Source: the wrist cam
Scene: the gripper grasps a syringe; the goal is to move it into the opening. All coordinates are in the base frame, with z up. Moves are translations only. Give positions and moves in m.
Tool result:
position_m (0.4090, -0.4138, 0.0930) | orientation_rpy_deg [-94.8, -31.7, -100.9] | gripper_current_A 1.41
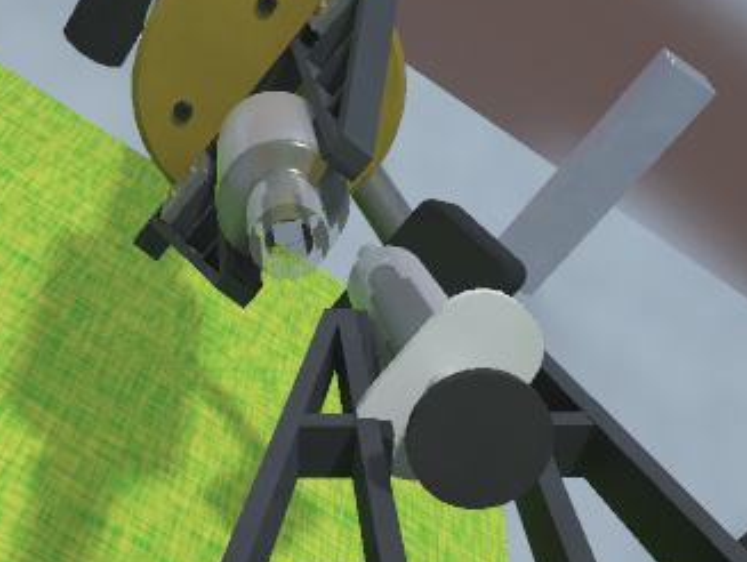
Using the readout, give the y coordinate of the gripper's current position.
-0.4138 m

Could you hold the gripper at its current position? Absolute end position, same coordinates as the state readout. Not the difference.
(0.4090, -0.4138, 0.0930)
